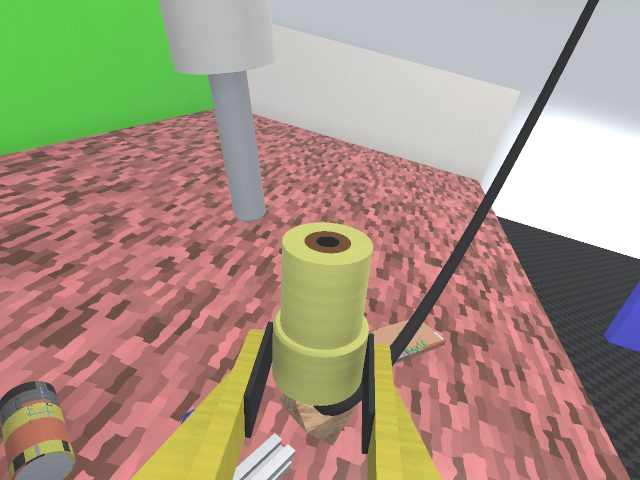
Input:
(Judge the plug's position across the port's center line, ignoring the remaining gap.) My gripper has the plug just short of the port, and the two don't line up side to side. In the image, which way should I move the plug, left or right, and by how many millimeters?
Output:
Right, 11.8 mm
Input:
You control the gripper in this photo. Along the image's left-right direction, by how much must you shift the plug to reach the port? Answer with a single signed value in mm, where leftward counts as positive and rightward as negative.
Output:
-11.8 mm
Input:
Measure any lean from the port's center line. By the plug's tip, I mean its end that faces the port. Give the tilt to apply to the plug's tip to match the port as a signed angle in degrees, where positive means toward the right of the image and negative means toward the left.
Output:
-7°
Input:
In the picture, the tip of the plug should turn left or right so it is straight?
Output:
left
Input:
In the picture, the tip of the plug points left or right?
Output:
right
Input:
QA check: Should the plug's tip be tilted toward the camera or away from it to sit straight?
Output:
The tip should be tilted 4° toward the camera.
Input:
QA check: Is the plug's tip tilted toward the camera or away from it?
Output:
The tip is tilted 4° away from the camera.
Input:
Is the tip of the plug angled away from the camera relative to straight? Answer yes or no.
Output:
yes
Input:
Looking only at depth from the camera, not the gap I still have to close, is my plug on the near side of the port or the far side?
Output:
It's on the near side.
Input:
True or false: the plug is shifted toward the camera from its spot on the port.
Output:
True
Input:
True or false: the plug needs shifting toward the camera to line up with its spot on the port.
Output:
False
